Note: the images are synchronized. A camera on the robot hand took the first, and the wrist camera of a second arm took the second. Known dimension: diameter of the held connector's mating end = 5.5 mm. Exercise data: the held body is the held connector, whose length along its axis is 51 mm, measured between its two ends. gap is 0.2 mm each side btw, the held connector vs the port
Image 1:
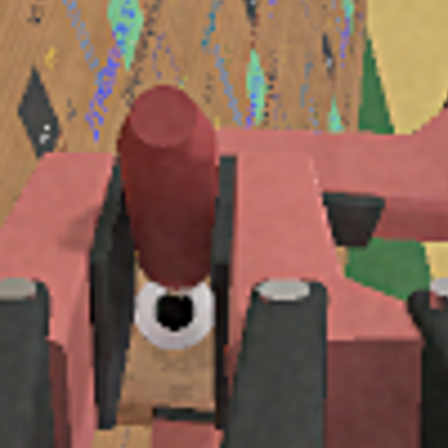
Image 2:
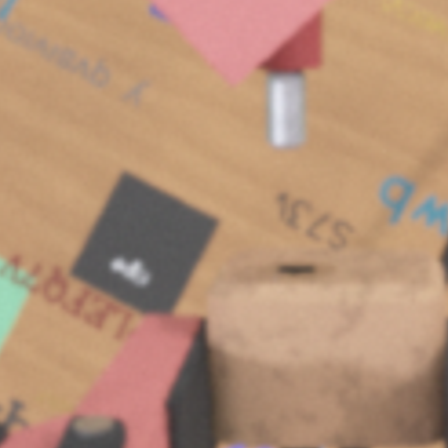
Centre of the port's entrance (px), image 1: (174, 310)
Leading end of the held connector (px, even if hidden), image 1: (180, 278)
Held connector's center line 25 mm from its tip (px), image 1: (173, 210)
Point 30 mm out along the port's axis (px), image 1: (159, 238)
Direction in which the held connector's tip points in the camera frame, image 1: [-0.02, 0.48, 0.88]
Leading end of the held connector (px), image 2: (286, 147)
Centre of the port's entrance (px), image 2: (295, 269)
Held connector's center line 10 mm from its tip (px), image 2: (285, 74)
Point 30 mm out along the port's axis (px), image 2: (293, 56)
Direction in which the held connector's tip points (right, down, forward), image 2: [0.00, 0.98, 0.19]
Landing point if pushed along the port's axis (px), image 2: (288, 272)
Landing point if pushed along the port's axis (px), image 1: (188, 317)

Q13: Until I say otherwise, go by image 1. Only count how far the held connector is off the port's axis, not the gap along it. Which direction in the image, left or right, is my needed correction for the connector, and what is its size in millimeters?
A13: Left, 1.6 mm

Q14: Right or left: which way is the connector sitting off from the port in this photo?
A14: right

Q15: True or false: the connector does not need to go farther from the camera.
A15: False

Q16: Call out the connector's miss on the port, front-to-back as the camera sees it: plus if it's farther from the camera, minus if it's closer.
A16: -1.4 mm

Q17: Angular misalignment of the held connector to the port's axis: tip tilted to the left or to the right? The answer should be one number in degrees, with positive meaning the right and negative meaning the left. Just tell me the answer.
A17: -1.4
